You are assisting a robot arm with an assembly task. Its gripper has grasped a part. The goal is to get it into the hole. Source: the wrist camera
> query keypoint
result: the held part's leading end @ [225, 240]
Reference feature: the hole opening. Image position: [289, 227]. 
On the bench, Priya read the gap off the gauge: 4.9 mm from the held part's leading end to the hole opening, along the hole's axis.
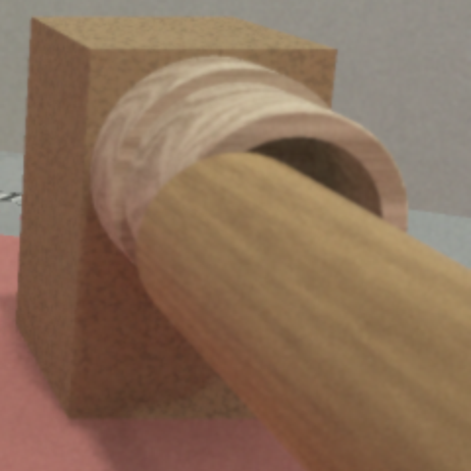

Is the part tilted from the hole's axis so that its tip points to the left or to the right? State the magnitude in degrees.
0.0°
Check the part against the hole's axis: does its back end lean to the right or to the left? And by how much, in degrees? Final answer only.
0.0°
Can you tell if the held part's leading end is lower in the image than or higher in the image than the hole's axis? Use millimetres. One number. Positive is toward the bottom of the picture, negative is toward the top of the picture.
0
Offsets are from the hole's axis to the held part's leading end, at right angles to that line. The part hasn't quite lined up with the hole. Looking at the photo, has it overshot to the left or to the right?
It has overshot to the left.
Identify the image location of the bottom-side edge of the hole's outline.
[279, 315]
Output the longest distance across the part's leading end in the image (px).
158
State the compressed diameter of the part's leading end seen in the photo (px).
143
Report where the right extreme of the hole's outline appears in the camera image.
[381, 227]
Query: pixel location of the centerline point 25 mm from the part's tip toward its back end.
[300, 301]
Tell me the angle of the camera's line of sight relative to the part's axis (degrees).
23.9
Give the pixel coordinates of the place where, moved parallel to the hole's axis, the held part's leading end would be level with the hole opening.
[212, 230]
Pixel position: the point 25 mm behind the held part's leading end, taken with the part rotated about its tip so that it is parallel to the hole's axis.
[300, 301]
